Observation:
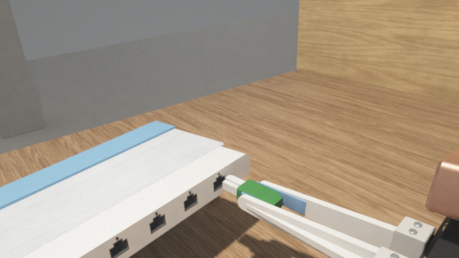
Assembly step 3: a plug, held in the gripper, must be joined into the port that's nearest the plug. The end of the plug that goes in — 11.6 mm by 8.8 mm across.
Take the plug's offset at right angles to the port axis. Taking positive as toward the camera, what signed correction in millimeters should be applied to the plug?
+5.8 mm

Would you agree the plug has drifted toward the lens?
No

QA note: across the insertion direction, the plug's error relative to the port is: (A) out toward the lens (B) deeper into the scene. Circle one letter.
B

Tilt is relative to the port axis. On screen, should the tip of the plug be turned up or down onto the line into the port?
down

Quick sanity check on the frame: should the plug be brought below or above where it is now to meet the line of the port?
Below

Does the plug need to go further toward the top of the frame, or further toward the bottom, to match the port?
Further toward the bottom

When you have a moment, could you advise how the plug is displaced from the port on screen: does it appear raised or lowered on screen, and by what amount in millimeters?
Raised, 3.5 mm
